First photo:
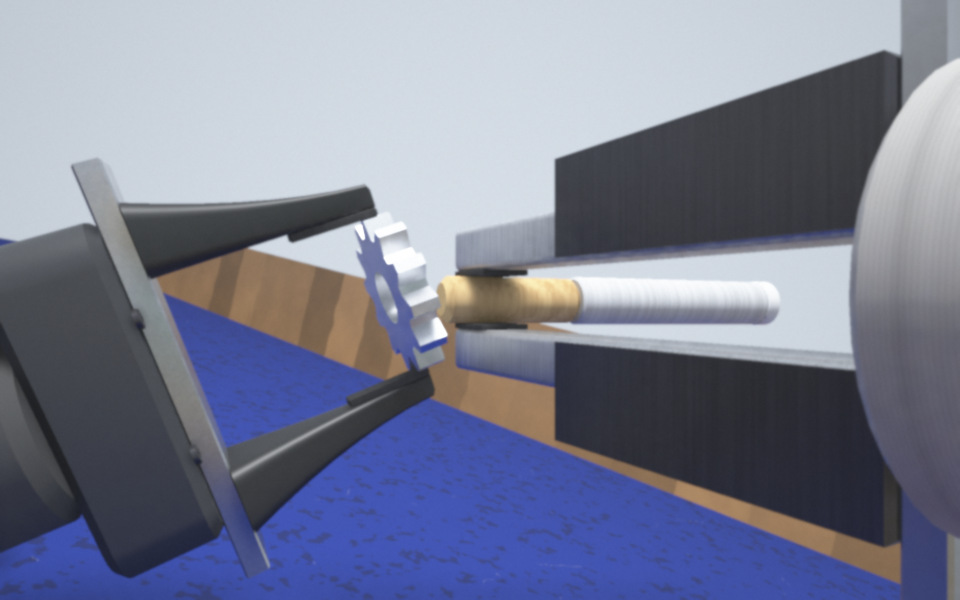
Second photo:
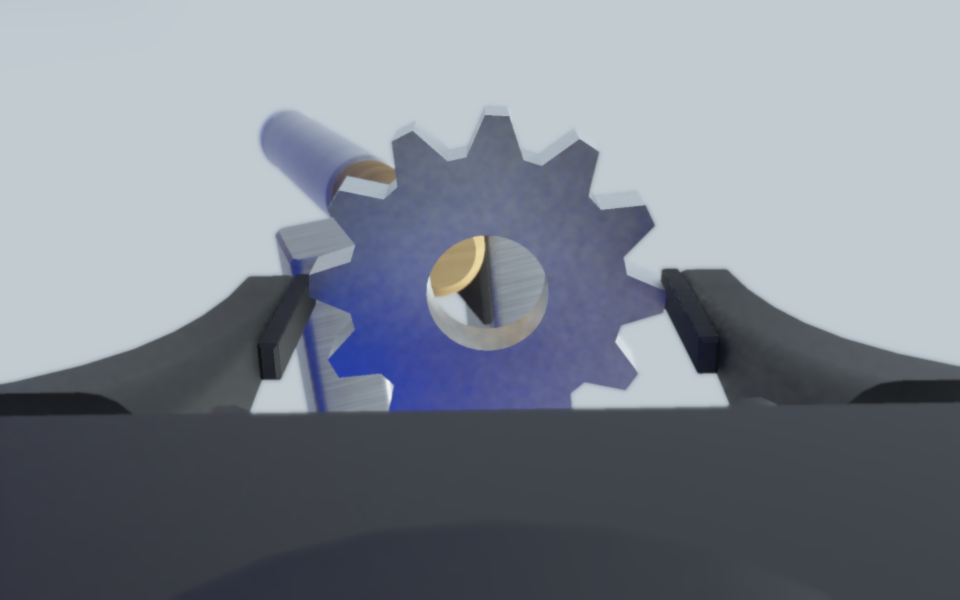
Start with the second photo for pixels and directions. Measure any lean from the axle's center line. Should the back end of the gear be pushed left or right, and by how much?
Right, 21°

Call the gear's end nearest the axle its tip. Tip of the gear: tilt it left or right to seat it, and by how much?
Left by 21°

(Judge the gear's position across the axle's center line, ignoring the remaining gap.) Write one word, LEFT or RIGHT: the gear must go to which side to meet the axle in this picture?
LEFT

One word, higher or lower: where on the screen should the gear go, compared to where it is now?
higher

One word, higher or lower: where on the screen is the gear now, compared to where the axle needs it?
lower

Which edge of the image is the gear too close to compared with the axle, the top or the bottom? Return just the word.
bottom

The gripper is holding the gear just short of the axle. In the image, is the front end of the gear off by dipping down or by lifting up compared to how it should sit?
up

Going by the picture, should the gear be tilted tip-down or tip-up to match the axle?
tip-down
